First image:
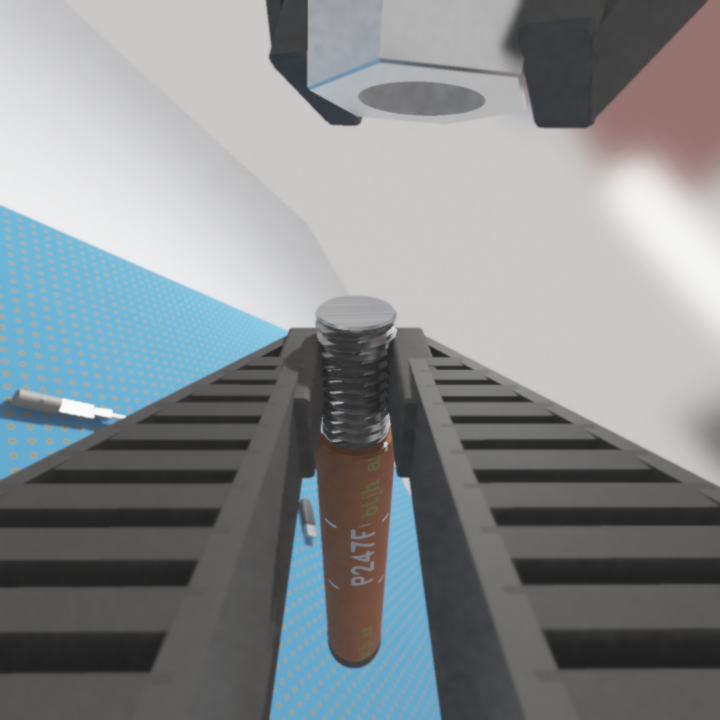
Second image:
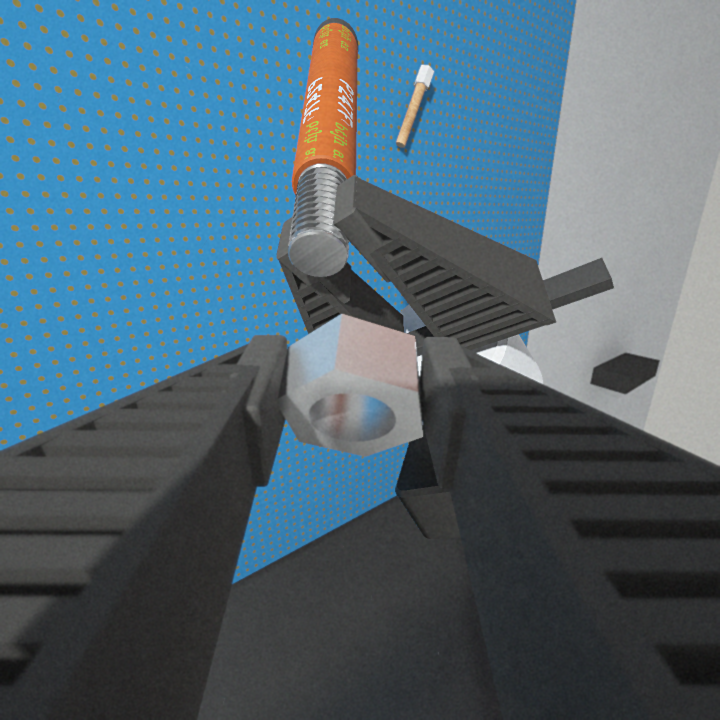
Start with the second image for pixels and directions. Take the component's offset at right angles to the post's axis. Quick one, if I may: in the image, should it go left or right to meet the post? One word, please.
left
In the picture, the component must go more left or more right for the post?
More left
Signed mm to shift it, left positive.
10.2 mm
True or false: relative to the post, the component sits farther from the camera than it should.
False
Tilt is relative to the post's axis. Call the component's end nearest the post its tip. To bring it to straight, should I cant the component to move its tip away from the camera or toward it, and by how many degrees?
Tip toward the camera, 9°
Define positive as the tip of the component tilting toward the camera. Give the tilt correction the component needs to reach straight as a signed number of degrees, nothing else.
9
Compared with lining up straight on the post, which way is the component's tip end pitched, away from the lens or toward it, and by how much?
Away from the lens, 9°
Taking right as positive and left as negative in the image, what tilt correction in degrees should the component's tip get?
-4°
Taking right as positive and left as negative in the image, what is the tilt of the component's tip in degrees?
4°
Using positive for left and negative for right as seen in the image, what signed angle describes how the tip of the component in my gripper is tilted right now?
-4°
